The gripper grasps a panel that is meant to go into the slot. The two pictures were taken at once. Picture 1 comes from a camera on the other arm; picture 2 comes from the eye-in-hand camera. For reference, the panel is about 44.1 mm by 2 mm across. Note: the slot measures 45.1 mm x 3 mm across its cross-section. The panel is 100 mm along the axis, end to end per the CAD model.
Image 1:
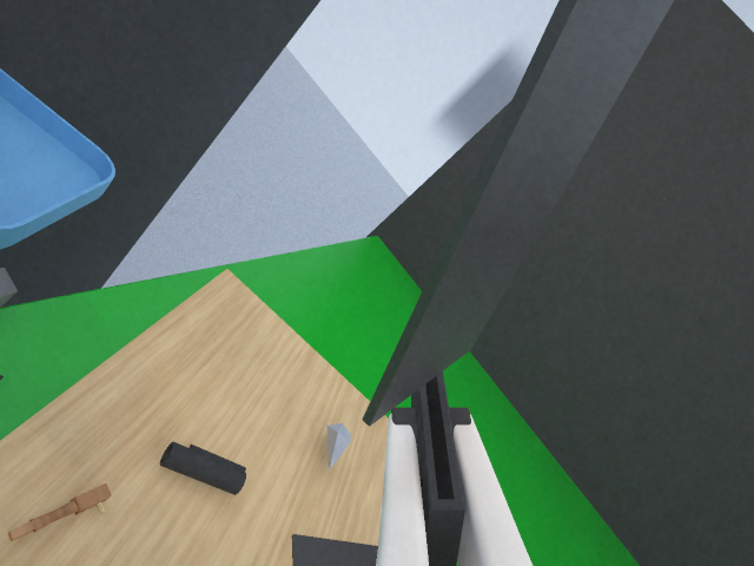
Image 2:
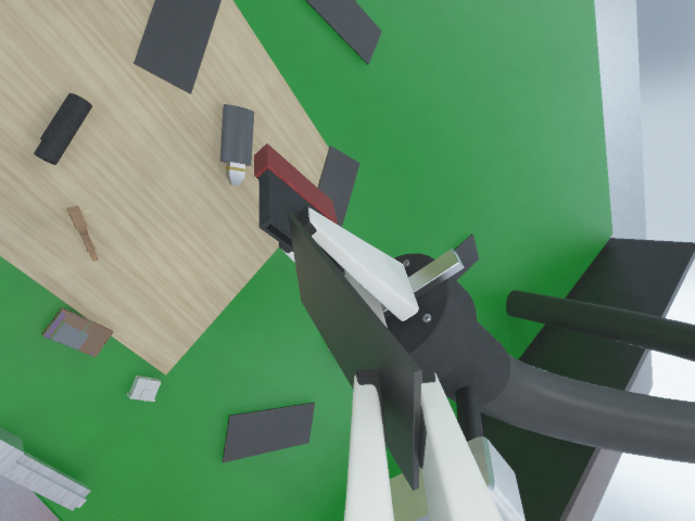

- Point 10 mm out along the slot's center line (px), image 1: [437, 375]
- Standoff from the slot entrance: 5.1 mm
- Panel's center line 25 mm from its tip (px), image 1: [470, 294]

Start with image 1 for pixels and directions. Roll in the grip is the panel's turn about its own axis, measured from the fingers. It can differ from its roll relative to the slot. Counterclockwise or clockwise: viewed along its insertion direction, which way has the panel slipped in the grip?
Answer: It has slipped counterclockwise in the grip.

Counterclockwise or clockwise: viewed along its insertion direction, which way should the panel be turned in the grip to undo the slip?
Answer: It should be turned clockwise in the grip.
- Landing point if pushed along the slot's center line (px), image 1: [423, 395]
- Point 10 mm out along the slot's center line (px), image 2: [307, 268]

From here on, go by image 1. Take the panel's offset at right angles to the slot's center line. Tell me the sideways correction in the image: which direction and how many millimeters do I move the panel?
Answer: Right, 2.7 mm

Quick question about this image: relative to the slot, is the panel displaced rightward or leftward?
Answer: It's displaced leftward.
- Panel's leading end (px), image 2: [296, 259]

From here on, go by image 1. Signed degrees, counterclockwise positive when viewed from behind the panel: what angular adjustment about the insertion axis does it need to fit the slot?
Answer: +39

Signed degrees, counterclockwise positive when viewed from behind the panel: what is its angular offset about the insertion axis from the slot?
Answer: -39

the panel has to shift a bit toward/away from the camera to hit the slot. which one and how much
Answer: toward, 3.4 mm

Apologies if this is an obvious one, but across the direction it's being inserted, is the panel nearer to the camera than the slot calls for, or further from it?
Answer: further
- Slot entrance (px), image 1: [434, 407]
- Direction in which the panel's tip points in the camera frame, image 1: [-0.33, 0.81, 0.49]
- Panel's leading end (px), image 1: [424, 379]
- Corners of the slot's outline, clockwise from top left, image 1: [421, 344], [432, 344], [454, 499], [438, 499]

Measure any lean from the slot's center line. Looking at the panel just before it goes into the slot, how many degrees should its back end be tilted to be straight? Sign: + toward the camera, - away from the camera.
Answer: +3°

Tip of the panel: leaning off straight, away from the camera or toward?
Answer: Toward

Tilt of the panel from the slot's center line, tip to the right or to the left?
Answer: Left

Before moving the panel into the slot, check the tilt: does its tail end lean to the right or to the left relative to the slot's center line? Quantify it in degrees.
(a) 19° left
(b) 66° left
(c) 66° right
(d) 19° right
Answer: d
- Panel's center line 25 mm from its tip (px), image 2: [315, 287]
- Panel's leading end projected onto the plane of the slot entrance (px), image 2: [295, 252]
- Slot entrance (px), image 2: [305, 253]

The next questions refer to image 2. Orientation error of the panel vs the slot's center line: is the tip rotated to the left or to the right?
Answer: Left

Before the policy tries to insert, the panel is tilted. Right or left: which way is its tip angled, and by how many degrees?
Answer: Left, 15 degrees
